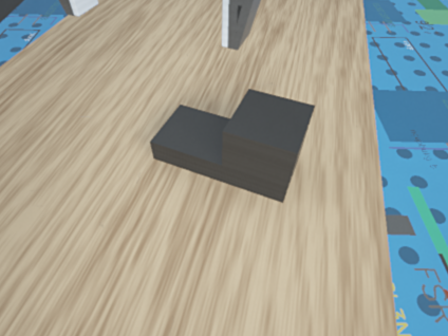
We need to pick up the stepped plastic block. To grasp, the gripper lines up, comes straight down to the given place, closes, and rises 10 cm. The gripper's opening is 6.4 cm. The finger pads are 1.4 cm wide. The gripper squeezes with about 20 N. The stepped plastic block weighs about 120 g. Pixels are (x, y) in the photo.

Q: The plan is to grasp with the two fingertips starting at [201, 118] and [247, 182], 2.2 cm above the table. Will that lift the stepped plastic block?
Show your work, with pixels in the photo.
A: Way in: clear.
The fingers overlap it by 2.5 cm from their tips.
They only catch its edge, so the first finger pushes it aside.
Answer: No
